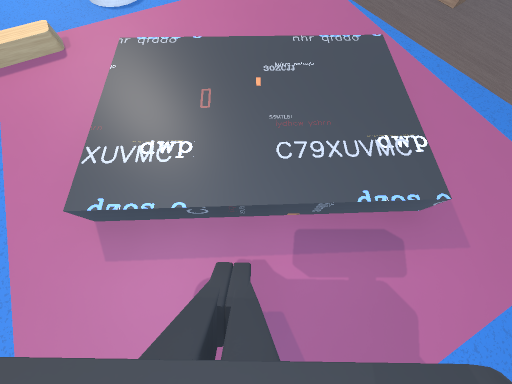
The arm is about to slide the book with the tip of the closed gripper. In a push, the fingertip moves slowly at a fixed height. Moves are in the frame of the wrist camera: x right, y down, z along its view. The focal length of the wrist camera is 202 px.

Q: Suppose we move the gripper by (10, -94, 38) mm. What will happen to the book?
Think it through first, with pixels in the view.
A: The push goes from (233, 278) to (254, 118).
In the view, it goes mostly up.
The center of mass is at (256, 116). Projected to the push's height, it's at (256, 109).
The push's line passes through the center of mass.
Pushing up, through the center of mass, slides it with almost no turn.
Answer: It slides along with almost no turn.

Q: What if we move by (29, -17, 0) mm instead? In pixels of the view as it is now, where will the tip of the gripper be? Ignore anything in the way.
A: (290, 244)
